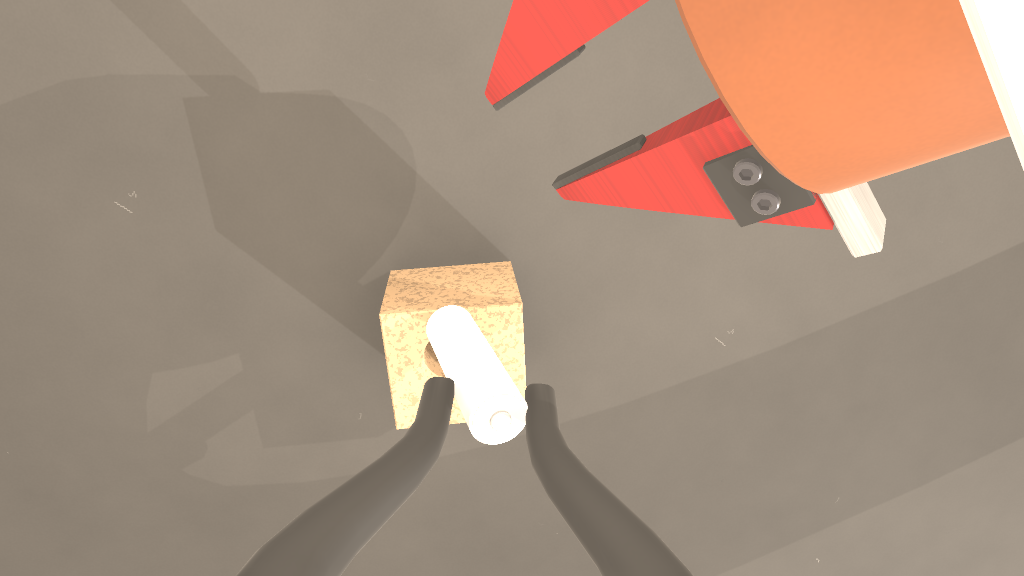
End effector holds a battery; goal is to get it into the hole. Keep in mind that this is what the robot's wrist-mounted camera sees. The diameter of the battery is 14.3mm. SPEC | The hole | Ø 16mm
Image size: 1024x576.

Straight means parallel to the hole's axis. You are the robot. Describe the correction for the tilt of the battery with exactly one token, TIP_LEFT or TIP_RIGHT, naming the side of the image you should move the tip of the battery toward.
TIP_RIGHT

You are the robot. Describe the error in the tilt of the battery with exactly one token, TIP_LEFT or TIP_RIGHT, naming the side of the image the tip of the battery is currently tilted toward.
TIP_LEFT

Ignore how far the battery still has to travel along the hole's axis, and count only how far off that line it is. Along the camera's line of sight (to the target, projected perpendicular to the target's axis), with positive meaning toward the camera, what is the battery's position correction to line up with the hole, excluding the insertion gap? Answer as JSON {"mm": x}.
{"mm": -13}
